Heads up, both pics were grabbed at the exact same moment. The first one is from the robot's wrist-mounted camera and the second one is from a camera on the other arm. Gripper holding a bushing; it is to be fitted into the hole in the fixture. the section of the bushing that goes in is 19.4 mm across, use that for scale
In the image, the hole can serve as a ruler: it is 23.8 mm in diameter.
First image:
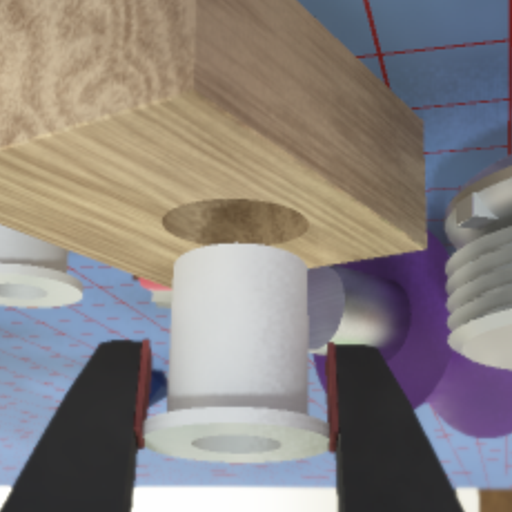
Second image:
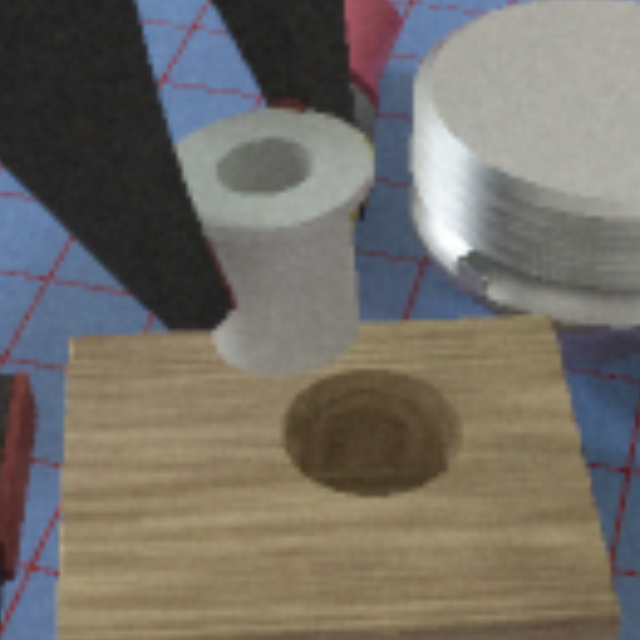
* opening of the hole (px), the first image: (235, 225)
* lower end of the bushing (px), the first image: (240, 270)
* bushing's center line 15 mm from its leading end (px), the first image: (238, 370)
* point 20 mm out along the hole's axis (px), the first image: (232, 346)
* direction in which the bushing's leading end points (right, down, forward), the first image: [0.01, -0.94, 0.34]
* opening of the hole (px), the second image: (371, 430)
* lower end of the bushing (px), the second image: (286, 327)
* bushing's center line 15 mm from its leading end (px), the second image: (274, 235)
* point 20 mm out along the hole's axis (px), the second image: (374, 317)
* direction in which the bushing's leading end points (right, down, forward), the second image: [0.07, 0.77, 0.63]
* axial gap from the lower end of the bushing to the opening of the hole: 11.5 mm
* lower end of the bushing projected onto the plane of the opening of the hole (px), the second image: (287, 390)
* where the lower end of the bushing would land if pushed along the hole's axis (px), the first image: (242, 195)
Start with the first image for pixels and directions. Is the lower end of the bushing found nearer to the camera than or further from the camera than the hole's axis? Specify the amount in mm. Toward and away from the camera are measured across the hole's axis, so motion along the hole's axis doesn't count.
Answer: 13.5 mm nearer
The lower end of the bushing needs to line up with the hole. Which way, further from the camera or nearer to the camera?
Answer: further
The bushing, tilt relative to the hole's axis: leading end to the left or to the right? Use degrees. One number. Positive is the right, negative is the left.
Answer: +0.1
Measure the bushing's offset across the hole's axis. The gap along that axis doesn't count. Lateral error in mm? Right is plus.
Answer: 0.9 mm
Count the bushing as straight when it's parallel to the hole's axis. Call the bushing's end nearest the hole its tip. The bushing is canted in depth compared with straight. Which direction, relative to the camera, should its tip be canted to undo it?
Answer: Toward the camera
